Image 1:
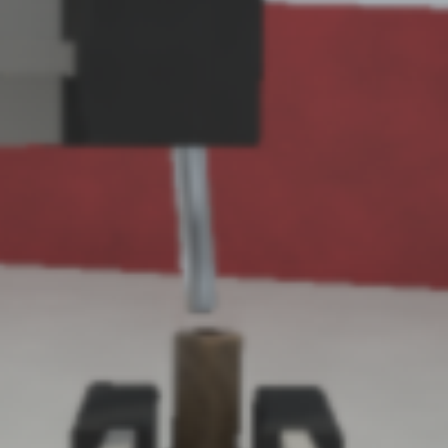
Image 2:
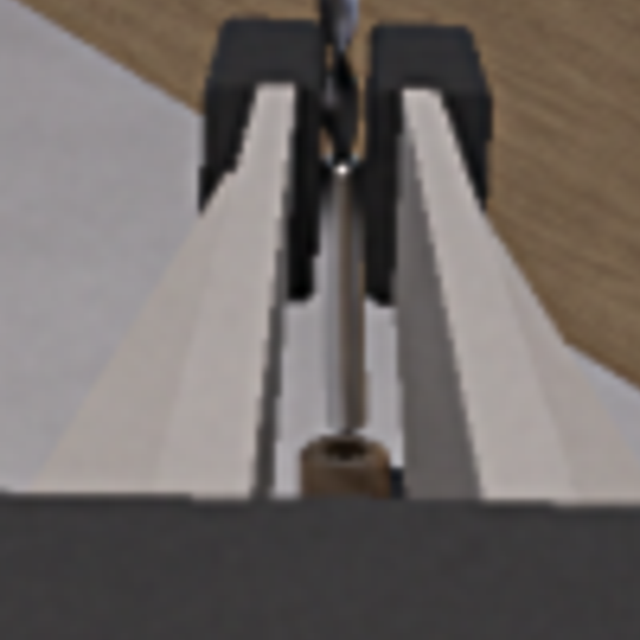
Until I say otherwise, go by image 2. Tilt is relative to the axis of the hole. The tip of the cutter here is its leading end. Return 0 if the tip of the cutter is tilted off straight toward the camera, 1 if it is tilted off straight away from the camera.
1
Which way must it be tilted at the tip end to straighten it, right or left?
left
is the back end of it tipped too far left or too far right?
left
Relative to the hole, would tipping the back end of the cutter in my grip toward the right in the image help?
Yes
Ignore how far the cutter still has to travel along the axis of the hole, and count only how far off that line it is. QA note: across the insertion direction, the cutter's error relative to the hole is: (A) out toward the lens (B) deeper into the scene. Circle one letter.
A
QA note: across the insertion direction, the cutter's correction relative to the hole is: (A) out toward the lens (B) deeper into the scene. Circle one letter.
B
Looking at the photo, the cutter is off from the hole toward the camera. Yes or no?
Yes
